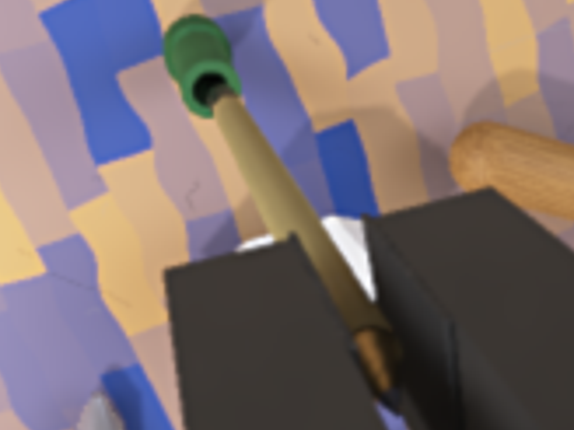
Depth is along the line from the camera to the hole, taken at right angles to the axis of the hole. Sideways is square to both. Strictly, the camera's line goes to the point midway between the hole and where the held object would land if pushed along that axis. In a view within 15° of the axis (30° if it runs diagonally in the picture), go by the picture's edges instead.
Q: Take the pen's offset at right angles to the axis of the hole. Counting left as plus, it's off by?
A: -2 mm

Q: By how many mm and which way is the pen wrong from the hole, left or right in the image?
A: 2 mm right

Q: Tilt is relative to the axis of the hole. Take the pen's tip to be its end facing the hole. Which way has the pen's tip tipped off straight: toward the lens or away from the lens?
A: Away from the lens, by 5°.

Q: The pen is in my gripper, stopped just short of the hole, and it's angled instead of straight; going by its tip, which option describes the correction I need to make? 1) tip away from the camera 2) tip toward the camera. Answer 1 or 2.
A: 2

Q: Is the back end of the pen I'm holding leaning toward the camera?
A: Yes.
